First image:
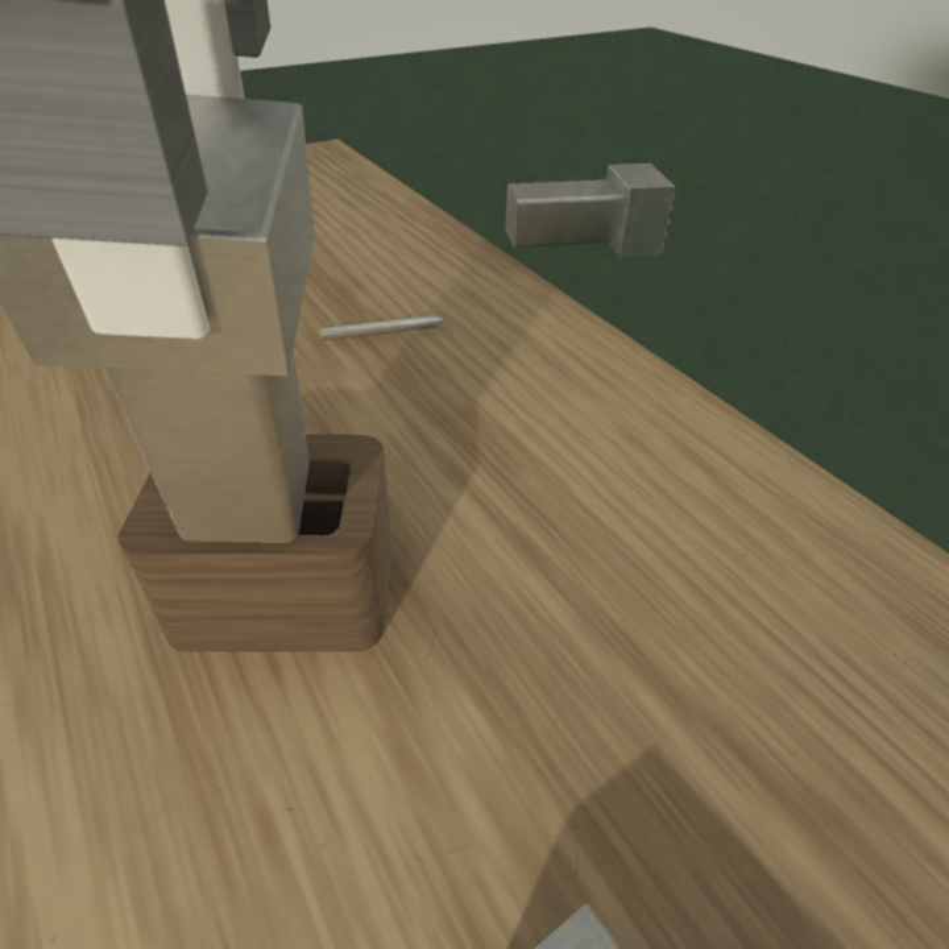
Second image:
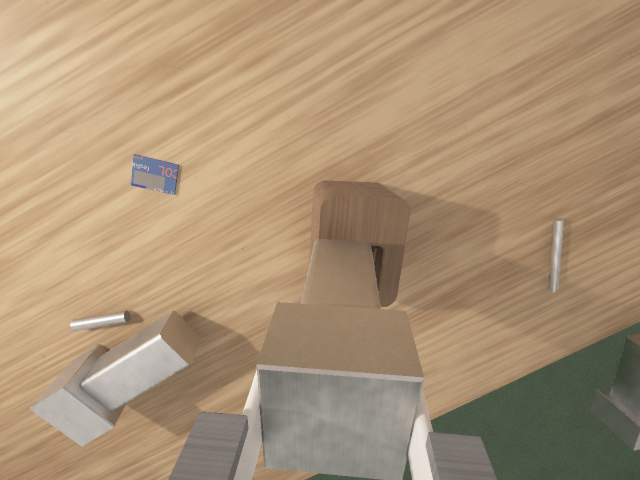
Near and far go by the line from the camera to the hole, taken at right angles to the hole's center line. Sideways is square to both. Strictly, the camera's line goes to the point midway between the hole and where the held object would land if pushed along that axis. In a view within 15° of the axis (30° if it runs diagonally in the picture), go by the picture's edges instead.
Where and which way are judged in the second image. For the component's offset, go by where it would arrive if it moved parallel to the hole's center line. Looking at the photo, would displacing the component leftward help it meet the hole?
No
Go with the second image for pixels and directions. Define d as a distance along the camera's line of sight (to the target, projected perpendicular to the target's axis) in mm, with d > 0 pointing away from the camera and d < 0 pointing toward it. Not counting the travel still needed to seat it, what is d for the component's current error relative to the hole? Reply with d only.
-15.0
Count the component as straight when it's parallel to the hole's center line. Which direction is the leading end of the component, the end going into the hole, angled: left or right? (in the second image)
right
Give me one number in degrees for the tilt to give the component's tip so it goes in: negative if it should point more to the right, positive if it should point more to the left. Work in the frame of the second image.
+11°
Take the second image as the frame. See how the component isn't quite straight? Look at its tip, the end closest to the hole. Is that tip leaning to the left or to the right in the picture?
Right
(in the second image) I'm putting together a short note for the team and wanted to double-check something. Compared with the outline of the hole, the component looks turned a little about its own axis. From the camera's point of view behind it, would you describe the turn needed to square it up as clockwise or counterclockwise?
Clockwise
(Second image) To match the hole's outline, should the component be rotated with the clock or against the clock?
with
